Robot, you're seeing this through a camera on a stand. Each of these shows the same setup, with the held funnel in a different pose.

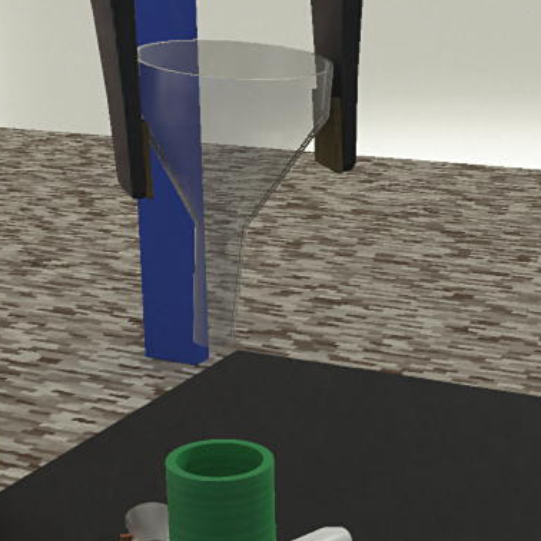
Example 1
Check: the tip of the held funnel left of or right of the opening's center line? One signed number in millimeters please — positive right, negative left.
0
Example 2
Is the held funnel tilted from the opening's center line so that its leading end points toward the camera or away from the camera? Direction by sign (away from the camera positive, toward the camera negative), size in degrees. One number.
3
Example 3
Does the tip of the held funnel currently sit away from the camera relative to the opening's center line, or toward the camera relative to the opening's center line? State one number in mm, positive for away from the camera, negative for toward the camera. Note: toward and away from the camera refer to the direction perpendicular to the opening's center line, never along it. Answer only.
2
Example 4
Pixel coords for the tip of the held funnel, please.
[213, 340]

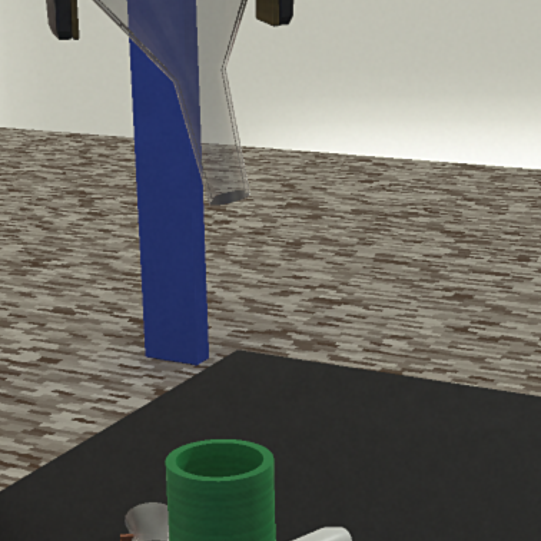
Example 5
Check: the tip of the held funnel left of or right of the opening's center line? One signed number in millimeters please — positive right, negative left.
4
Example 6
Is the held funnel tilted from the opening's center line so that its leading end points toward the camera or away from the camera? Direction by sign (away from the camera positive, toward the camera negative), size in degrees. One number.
-2
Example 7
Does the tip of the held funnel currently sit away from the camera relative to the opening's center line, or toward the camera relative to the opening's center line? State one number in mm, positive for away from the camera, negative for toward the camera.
1
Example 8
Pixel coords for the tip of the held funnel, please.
[229, 199]

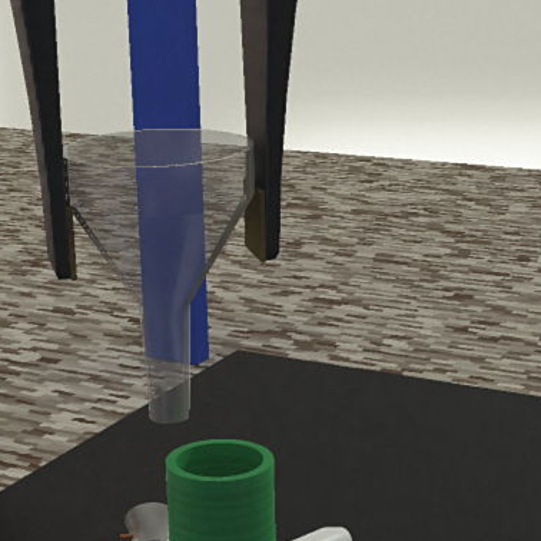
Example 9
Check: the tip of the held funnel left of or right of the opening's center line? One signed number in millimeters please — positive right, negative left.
-11
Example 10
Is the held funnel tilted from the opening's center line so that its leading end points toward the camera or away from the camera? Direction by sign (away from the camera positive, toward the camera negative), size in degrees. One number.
0
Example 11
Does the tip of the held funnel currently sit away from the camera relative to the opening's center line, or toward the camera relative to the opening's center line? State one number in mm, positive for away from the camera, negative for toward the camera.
7
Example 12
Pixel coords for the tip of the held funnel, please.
[169, 416]

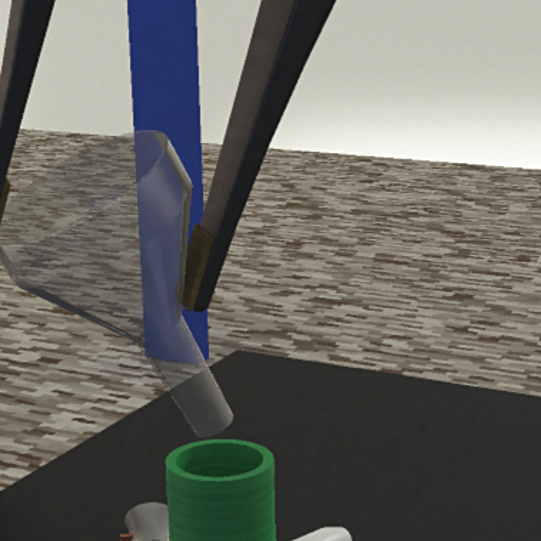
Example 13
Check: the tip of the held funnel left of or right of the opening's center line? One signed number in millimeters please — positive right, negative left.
-1
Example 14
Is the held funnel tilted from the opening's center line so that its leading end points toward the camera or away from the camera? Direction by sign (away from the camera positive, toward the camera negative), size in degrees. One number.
9
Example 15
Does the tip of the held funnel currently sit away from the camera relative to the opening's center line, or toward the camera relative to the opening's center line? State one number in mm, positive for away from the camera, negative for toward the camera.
-8
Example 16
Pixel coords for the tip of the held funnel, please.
[214, 424]

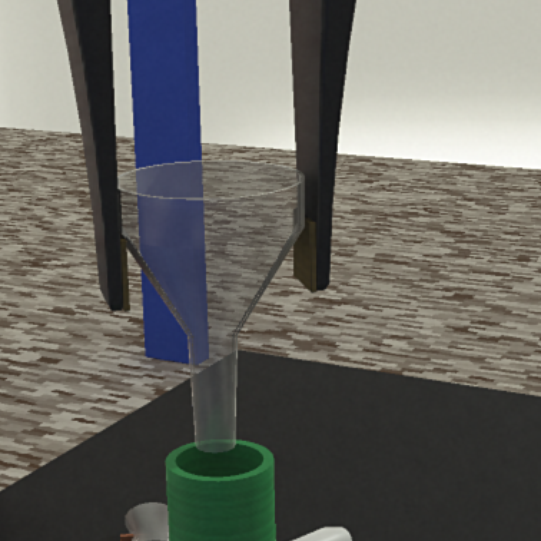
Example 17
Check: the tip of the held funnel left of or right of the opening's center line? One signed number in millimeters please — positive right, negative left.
-1
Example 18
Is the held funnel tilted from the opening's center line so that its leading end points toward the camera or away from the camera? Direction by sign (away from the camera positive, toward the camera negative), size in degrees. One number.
-1
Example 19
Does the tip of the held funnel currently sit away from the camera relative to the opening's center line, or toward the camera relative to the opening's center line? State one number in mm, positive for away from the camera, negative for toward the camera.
7
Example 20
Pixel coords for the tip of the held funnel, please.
[215, 445]
